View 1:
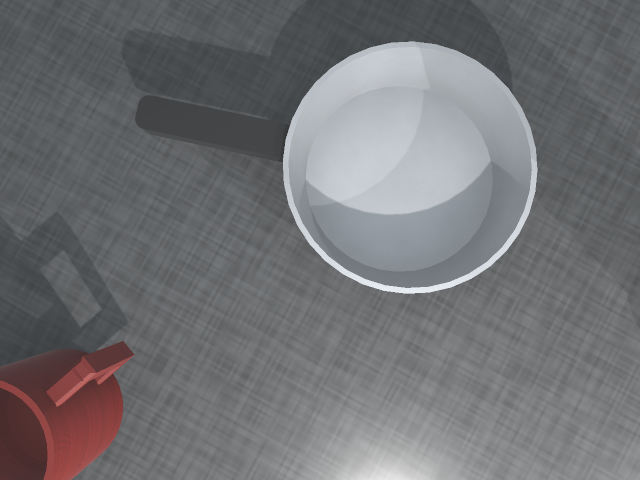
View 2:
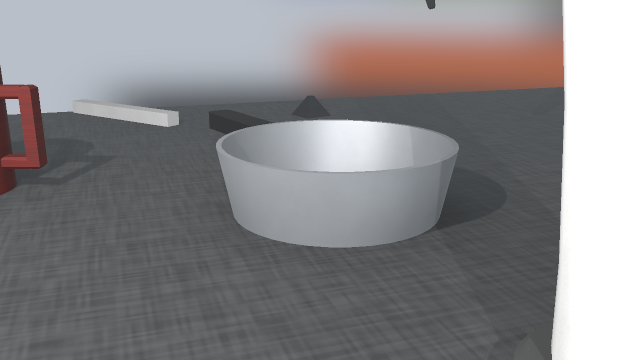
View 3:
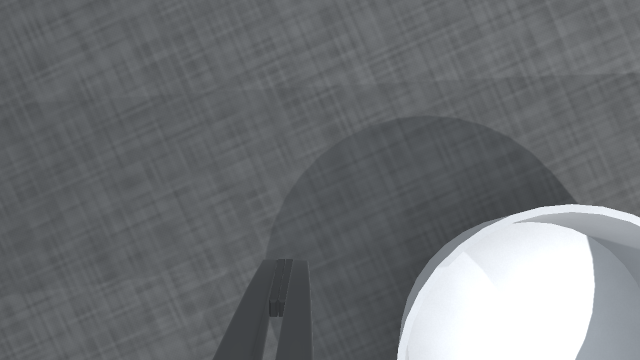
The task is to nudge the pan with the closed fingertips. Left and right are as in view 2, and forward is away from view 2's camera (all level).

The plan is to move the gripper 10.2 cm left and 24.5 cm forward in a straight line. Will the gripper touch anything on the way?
No
